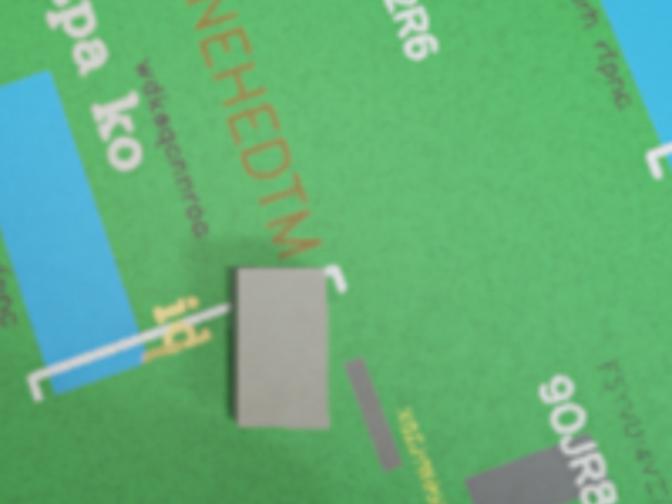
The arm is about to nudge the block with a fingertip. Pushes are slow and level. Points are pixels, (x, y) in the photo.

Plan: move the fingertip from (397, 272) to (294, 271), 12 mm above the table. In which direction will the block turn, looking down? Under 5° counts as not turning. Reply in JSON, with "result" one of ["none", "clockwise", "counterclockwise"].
{"result": "counterclockwise"}
